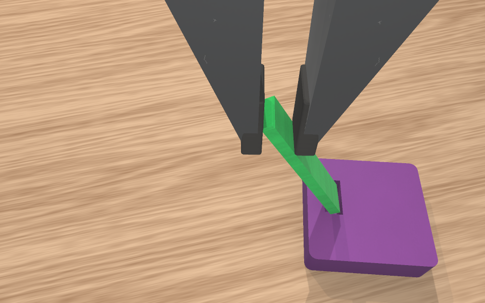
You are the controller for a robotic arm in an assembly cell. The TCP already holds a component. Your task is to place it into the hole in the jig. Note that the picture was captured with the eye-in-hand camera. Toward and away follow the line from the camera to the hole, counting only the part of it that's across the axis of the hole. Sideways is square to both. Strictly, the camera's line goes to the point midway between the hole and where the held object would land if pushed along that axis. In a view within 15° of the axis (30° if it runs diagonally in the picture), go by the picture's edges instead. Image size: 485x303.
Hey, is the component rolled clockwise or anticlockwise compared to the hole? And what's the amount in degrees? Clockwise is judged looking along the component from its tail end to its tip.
anticlockwise, 2°
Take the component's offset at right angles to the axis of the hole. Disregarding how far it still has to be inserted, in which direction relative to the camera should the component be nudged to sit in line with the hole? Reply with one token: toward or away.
away
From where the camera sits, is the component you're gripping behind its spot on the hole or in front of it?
In front
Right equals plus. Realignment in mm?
-1.3 mm
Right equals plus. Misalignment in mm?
1.3 mm
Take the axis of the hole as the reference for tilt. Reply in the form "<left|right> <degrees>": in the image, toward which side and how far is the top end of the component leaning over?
left 27
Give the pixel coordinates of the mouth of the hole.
(332, 196)
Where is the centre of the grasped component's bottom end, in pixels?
(334, 199)
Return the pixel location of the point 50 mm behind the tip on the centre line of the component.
(294, 147)
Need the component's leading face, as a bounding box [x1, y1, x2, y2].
[329, 187, 338, 213]
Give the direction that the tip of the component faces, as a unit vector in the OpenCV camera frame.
[0.49, 0.52, 0.70]
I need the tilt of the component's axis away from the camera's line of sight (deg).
31°
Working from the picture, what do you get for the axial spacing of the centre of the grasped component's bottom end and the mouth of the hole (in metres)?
0.0028 m
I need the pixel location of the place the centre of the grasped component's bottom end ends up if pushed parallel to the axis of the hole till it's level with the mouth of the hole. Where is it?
(333, 202)
